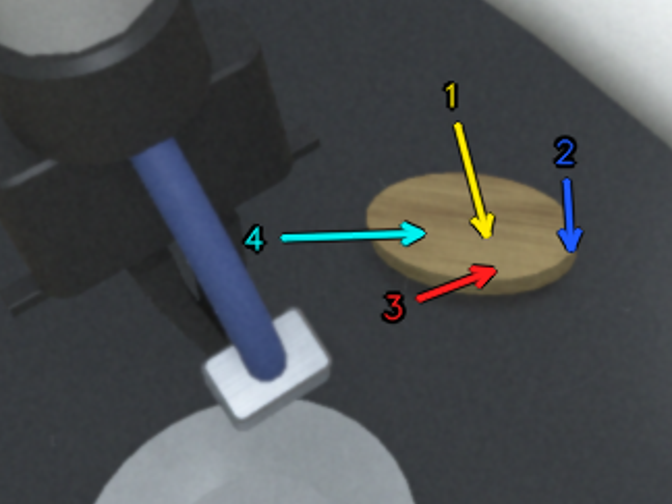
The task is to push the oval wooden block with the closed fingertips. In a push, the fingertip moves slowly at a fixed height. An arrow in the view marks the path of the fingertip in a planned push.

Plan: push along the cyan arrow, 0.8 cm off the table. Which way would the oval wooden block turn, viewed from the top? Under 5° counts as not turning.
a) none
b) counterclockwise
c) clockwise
a
